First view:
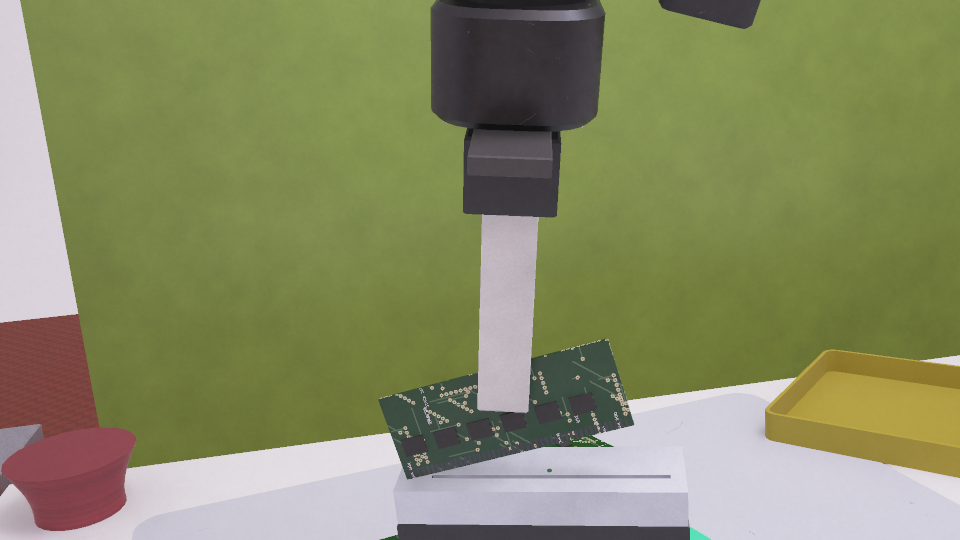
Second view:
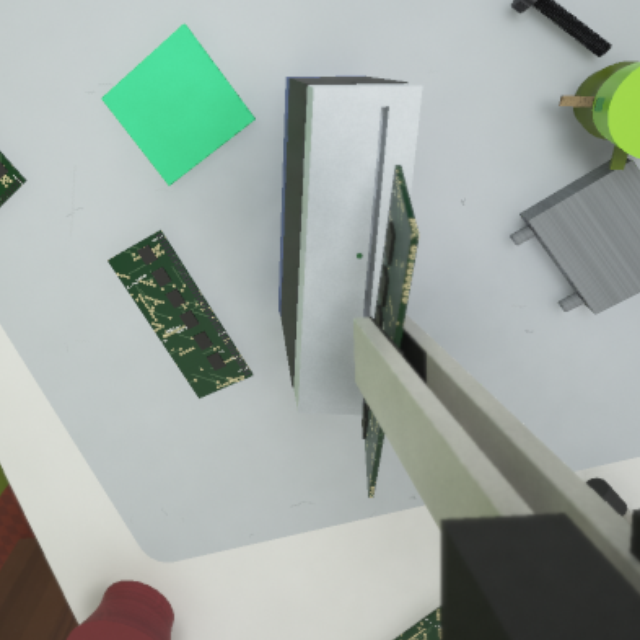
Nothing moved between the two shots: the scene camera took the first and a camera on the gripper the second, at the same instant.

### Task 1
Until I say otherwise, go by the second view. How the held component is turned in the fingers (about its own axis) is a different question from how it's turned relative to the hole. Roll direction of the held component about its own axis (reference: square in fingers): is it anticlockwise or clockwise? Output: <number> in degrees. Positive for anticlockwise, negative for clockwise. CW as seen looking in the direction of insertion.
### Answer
-1
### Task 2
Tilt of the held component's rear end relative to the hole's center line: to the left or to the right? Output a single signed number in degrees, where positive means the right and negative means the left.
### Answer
-8
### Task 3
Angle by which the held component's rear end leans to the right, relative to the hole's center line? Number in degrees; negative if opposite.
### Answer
-8
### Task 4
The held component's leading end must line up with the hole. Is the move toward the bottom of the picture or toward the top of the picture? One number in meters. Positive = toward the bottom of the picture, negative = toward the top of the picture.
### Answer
-0.0115
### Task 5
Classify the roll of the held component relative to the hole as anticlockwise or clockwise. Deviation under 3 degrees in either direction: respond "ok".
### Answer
ok
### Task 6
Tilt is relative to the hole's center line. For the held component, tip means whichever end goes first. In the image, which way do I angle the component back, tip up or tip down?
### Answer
Tip down
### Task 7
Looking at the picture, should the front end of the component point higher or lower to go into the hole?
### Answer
lower
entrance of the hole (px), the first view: (548, 476)
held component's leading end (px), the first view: (517, 452)
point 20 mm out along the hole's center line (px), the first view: (545, 433)
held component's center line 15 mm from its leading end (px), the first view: (506, 418)
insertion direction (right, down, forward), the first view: [0.09, 0.93, 0.36]
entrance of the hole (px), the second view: (371, 255)
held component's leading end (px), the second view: (378, 302)
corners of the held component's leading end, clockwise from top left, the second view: (393, 172), (400, 172), (367, 401), (362, 400)
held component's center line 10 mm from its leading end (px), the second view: (381, 323)
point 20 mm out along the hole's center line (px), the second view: (387, 279)
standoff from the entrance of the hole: 0.0115 m
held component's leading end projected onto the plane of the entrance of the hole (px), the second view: (370, 287)
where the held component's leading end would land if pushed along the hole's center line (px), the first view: (520, 477)
